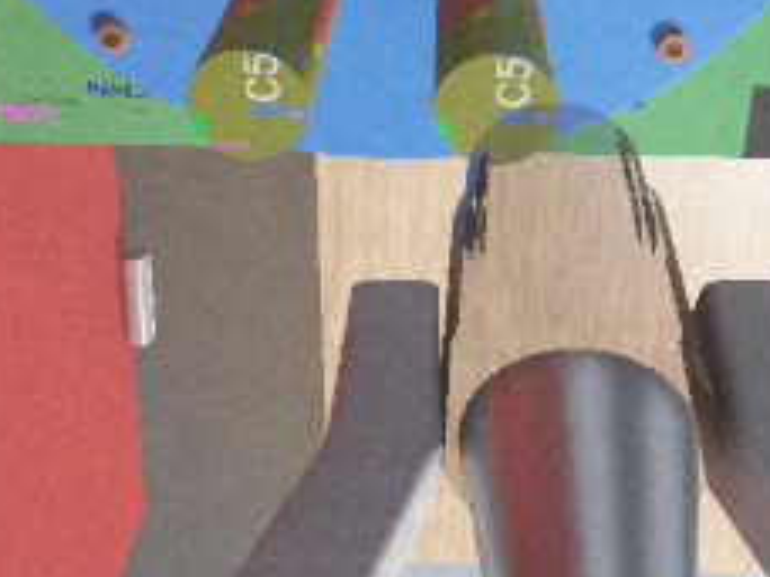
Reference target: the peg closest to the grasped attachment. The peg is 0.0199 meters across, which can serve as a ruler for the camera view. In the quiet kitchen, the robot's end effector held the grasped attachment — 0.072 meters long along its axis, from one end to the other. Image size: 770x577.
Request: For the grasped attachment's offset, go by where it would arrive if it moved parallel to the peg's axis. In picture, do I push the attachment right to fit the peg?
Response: No
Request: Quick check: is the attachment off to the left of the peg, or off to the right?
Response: It's off to the right.
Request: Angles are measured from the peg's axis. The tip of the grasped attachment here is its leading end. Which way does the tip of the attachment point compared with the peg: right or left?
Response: Right
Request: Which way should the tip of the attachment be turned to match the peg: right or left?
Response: Left
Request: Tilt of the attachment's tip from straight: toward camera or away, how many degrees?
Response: Away, 2°
